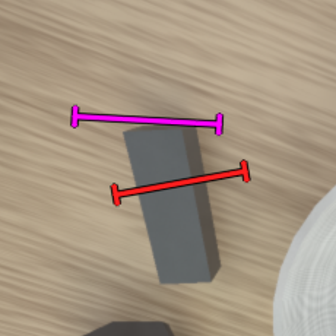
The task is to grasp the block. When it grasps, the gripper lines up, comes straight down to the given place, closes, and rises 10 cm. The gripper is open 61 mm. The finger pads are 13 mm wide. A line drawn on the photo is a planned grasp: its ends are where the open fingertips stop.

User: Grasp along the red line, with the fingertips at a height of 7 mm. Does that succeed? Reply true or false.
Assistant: true
